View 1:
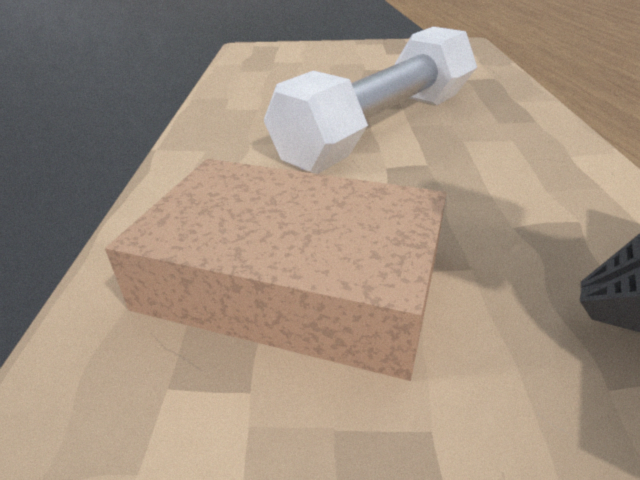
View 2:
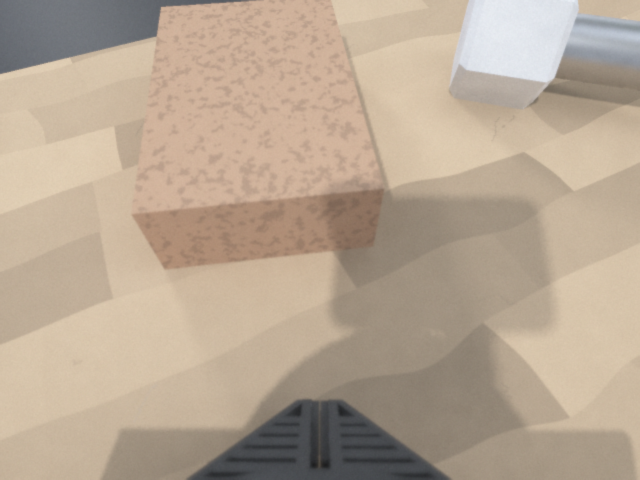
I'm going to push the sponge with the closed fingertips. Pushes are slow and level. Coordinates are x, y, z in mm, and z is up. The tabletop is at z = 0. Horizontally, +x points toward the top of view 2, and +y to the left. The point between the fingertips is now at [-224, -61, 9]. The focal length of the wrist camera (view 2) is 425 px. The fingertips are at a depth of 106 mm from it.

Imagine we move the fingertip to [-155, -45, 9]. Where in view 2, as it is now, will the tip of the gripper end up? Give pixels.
[274, 199]

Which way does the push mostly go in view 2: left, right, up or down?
up

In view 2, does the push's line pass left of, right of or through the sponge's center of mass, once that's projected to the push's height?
Through it

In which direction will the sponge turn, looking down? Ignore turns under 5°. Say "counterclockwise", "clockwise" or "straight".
straight
